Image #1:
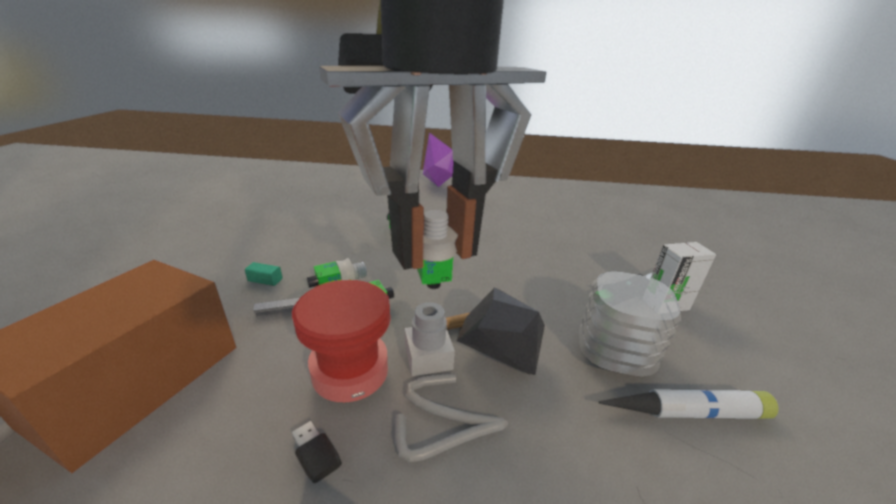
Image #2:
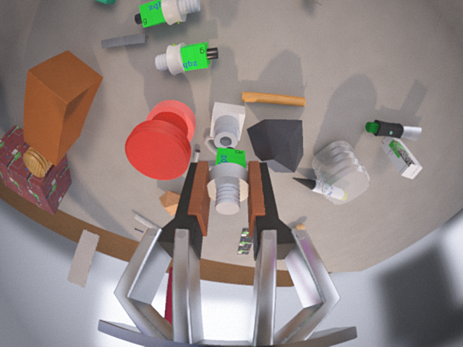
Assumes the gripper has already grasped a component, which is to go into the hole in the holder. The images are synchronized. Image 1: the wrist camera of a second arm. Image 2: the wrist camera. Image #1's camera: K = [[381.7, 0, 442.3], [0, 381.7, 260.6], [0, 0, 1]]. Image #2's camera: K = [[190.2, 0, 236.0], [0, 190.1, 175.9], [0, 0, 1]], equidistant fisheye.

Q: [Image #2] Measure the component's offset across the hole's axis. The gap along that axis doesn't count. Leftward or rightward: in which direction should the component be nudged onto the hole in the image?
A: Leftward
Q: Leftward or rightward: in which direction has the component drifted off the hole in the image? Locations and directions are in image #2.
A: Rightward
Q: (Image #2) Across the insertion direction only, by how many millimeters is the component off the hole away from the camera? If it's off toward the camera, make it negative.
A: -3.9 mm
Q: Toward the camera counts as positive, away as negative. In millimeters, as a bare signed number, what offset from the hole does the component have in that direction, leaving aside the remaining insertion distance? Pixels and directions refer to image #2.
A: 3.9
